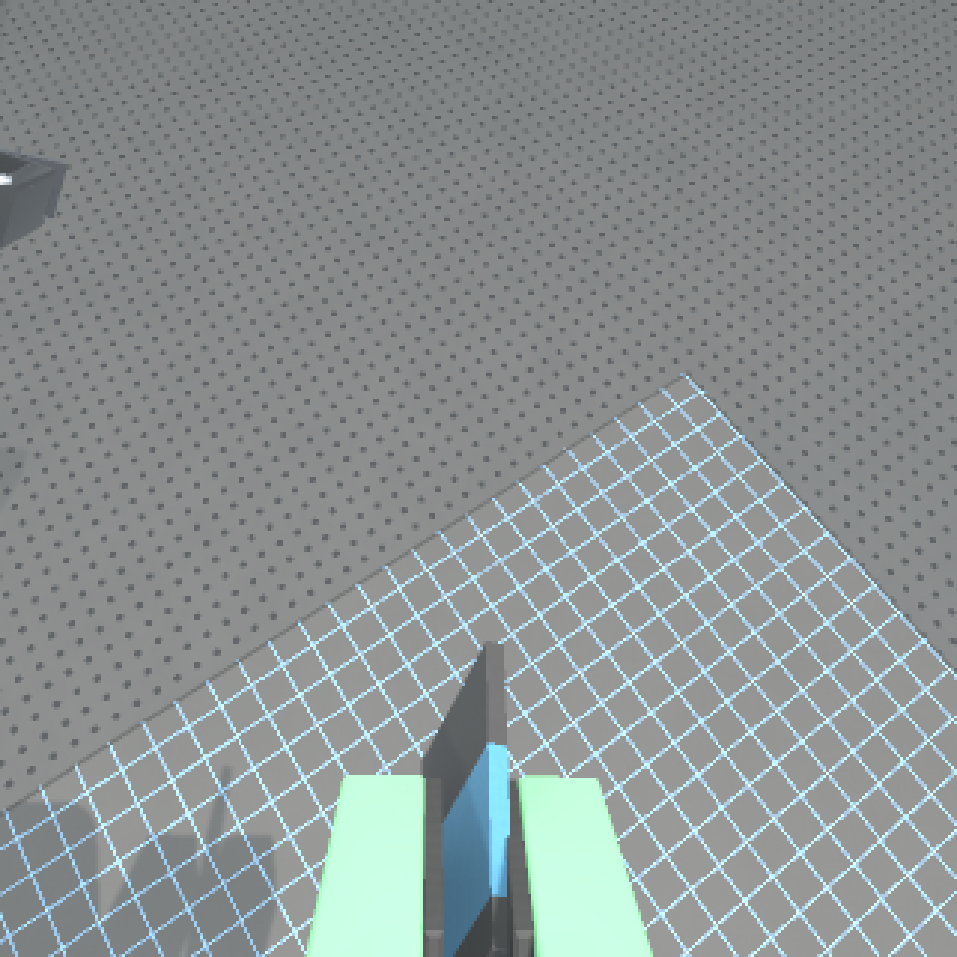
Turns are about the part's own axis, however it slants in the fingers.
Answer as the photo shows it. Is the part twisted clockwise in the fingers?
yes
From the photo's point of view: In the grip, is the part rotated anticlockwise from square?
no
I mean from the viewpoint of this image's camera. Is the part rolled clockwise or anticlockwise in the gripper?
clockwise
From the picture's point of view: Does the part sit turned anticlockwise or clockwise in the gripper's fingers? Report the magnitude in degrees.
clockwise, 16°
